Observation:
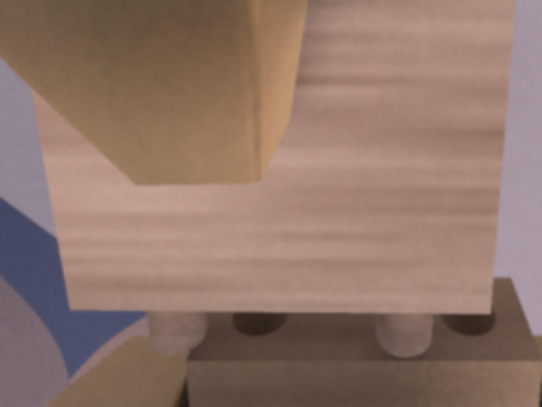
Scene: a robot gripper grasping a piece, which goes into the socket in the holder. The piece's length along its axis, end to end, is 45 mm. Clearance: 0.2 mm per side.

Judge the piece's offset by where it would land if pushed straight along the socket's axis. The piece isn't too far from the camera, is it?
No, it isn't.
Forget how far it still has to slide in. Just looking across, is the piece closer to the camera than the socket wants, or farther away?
closer
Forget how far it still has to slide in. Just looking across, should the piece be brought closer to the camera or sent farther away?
farther away
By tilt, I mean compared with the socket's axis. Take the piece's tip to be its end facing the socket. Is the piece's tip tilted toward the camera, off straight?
No.
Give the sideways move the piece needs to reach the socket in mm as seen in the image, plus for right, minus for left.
+5.9 mm
